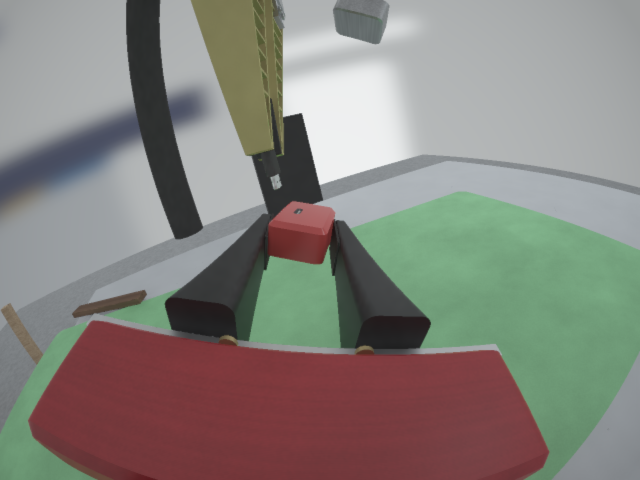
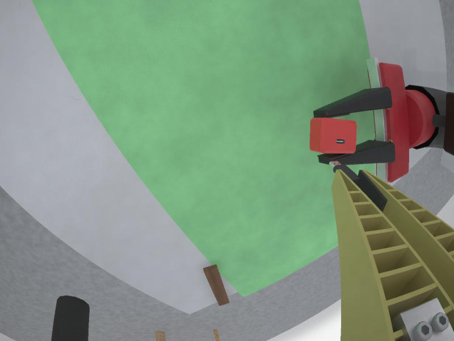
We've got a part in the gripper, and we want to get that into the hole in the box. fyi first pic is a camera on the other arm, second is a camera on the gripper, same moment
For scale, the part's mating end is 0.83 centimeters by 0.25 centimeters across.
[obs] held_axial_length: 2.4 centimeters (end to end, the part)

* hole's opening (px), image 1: [298, 211]
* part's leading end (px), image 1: [277, 187]
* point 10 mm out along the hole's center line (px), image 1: [300, 190]
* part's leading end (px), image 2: [333, 162]
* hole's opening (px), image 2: [340, 141]
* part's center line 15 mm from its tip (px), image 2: [346, 174]
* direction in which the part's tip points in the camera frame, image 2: [-0.23, -0.52, 0.82]
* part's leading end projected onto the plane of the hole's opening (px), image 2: [327, 161]
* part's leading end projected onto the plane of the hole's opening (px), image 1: [276, 200]
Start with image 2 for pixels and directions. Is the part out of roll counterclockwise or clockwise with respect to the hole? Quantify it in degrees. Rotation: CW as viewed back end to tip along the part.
Unclear from this view: probably between 4 degrees clockwise and 25 degrees counterclockwise. A closer look or another angle would help.
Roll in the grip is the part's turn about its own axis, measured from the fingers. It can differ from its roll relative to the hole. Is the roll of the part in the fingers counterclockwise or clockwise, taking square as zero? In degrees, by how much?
Hard to tell from this view: probably between 13 degrees clockwise and 17 degrees counterclockwise. I'd look again from closer, or from another side.
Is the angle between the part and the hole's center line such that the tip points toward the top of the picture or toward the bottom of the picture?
up
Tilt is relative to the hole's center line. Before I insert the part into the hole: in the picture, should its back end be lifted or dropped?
Lifted
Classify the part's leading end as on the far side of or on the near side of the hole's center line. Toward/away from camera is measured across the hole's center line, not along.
near side
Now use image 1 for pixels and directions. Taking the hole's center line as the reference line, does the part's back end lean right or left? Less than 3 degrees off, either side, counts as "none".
left
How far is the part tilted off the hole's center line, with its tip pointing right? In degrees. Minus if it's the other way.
+21
